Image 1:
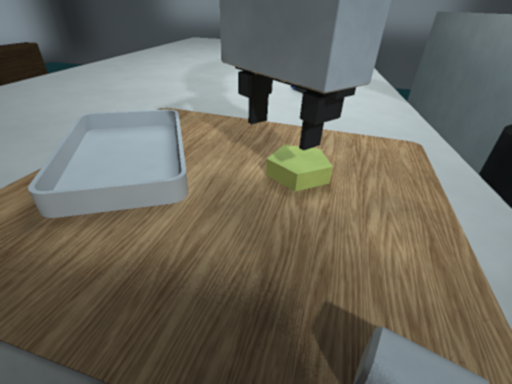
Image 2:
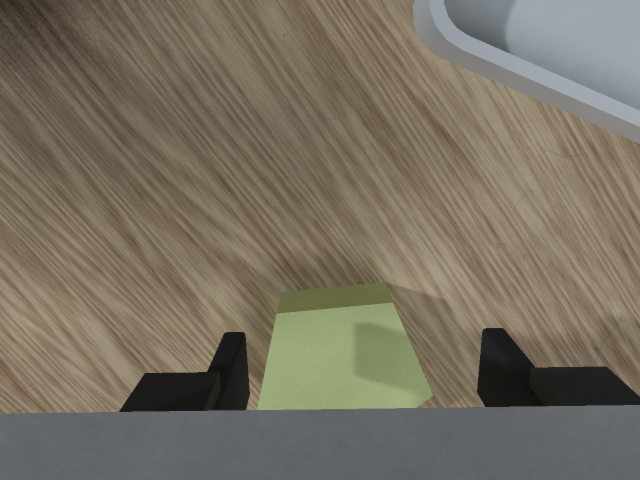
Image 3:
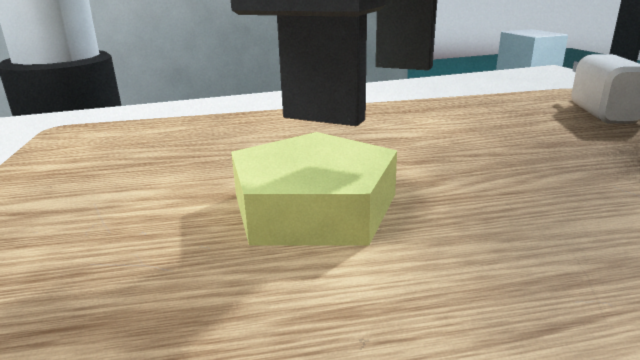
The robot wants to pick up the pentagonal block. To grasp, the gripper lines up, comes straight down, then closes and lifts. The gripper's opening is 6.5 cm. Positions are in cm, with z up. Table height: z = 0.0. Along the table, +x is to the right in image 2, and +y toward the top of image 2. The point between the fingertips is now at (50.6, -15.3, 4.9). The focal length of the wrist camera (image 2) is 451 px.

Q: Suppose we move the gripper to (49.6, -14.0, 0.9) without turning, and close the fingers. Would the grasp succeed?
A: No

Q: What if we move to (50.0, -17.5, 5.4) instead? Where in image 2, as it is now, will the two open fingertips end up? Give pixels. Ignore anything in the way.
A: (226, 441) and (453, 438)

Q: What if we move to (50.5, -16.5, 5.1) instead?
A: (244, 404) and (472, 401)
